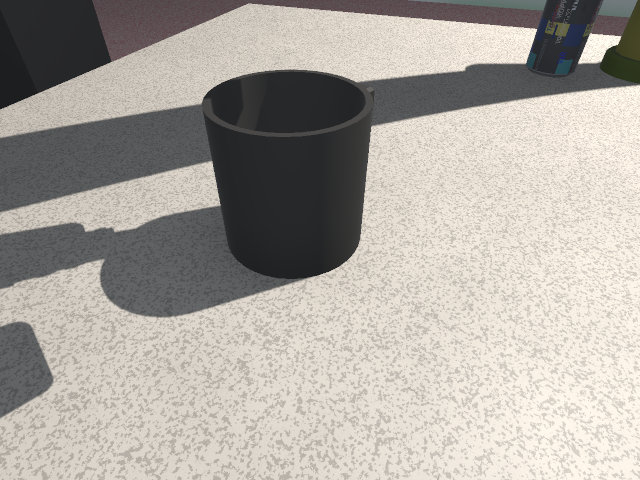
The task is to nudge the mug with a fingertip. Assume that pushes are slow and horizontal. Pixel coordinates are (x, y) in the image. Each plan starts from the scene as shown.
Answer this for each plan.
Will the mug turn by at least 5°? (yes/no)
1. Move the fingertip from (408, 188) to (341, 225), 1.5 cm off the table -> yes
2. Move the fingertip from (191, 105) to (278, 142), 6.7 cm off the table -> yes
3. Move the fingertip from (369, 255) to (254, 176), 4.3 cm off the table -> yes
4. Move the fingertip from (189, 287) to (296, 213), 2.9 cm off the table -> yes
